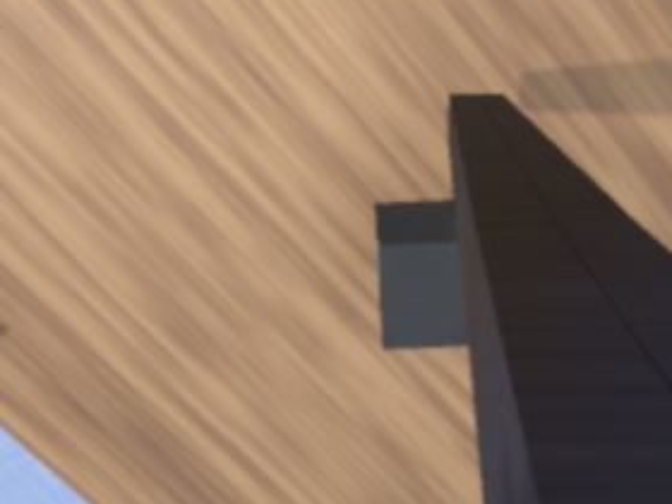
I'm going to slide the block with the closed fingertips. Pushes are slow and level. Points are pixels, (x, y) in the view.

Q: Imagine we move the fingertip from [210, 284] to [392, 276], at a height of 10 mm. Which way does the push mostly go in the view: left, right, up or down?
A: right

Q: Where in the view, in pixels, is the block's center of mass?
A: [429, 271]

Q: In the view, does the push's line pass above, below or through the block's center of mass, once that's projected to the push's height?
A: Through it

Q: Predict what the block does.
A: It slides along with almost no turn.
